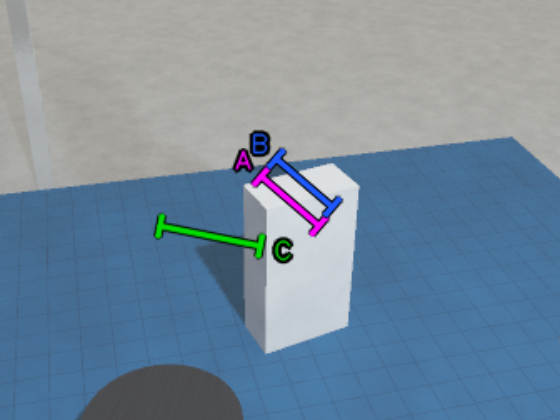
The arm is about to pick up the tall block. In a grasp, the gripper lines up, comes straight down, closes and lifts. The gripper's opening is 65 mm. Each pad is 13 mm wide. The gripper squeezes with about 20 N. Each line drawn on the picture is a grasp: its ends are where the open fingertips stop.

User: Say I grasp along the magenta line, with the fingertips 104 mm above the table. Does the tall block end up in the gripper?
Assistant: Yes.
